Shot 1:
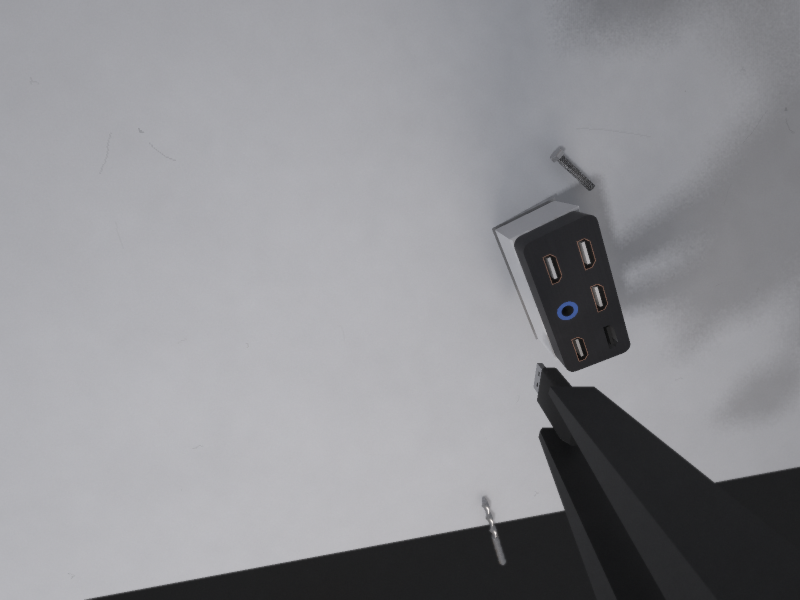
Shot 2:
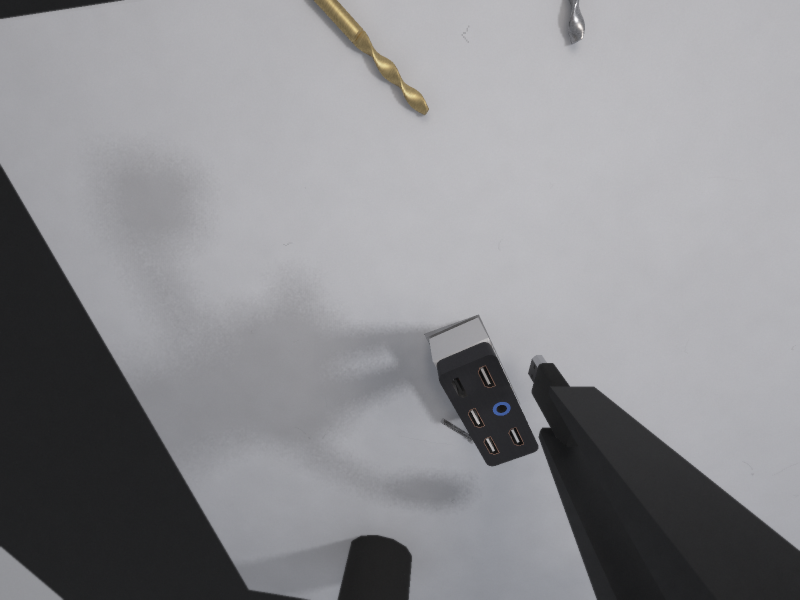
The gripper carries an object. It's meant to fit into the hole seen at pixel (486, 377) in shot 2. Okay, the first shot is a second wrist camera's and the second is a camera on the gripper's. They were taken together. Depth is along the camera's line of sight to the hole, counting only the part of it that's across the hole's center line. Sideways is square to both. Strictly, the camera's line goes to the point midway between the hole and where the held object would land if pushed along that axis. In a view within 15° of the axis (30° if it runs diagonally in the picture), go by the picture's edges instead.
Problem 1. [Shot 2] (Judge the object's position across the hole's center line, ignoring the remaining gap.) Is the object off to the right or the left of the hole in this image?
The right
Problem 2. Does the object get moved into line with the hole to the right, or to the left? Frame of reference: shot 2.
left
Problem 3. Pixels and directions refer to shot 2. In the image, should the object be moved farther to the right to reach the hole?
No
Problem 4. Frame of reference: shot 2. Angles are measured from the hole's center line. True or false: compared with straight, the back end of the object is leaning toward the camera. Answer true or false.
false
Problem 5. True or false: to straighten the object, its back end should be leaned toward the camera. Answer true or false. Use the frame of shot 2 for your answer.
true
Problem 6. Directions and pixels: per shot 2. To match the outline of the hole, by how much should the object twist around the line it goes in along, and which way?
Anticlockwise, 27°.
